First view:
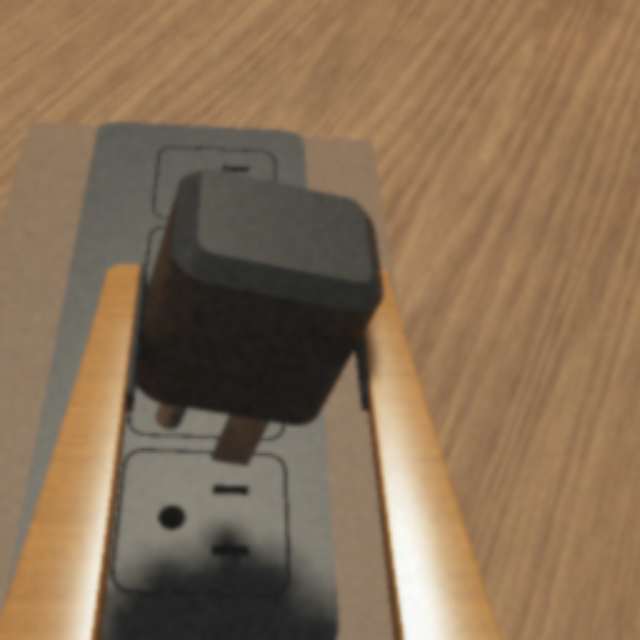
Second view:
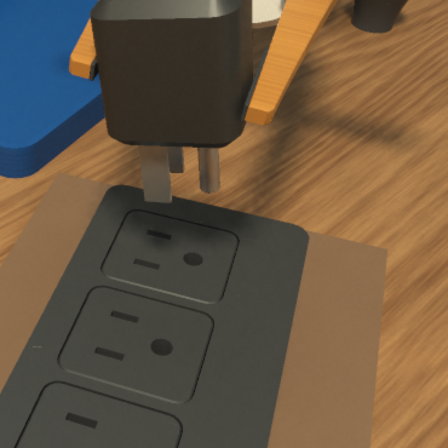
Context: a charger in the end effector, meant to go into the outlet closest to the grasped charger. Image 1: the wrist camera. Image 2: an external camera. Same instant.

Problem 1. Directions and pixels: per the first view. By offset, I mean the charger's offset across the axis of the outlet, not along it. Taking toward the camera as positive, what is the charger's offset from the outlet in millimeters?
-3.4 mm

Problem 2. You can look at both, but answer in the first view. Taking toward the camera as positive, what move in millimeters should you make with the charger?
3.4 mm

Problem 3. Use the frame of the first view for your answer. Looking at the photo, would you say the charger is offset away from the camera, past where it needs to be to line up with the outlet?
Yes

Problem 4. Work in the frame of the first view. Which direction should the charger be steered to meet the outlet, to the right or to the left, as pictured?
It should be steered to the right.

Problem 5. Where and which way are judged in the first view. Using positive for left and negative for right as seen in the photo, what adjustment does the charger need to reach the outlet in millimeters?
-1.4 mm

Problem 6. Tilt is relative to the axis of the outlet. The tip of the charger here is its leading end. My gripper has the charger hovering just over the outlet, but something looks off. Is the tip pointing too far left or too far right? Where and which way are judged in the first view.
Too far left.

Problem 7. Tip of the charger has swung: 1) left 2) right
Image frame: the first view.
1

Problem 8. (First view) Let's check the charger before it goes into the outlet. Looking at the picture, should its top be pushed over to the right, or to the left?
Left
